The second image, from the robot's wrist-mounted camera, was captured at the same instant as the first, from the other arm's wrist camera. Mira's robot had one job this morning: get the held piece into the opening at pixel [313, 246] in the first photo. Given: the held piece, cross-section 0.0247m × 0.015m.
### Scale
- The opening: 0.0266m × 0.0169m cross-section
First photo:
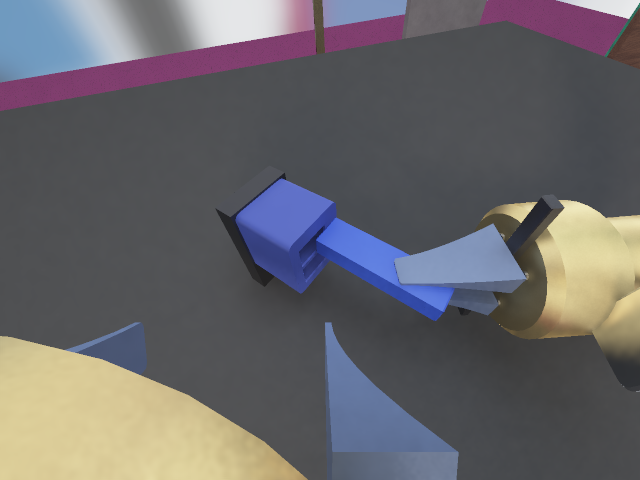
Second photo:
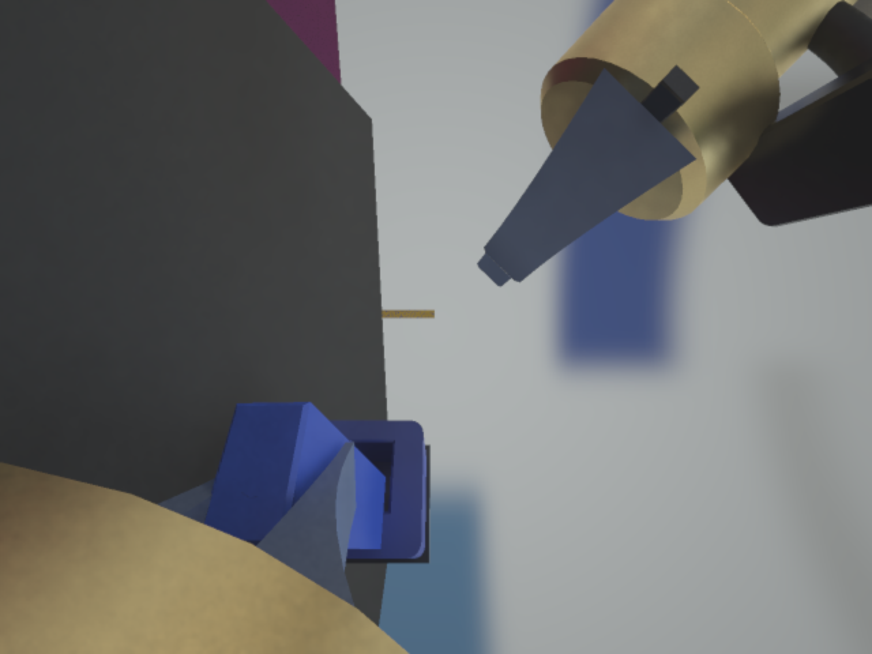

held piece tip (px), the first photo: [325, 234]
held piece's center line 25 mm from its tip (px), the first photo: [355, 250]
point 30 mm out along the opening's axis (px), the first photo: [349, 266]
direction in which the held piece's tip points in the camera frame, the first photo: [-0.81, -0.45, 0.37]
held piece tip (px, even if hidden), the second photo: [364, 511]
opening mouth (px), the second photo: [369, 475]
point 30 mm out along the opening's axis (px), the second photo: [355, 458]
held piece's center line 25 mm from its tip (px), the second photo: [347, 505]
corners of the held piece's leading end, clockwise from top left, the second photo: [351, 480], [383, 480], [378, 546], [343, 546]
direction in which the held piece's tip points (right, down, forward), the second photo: [0.05, 0.51, 0.86]
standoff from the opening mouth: 1 mm
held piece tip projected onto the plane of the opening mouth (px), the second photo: [364, 512]
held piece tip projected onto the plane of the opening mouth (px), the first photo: [324, 234]
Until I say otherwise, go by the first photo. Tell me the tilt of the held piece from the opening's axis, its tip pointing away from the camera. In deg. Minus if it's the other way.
-3
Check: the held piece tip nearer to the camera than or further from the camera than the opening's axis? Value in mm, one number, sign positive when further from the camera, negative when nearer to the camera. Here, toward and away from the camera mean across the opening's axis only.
7
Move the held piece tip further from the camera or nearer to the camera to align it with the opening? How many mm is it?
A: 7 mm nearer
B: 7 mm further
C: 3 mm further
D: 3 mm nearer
A
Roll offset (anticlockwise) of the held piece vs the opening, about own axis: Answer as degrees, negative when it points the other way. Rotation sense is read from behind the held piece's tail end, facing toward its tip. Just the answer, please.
0
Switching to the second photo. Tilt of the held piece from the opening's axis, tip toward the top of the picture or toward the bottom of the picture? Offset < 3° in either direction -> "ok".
ok
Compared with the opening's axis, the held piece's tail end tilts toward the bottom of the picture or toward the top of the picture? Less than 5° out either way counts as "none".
none
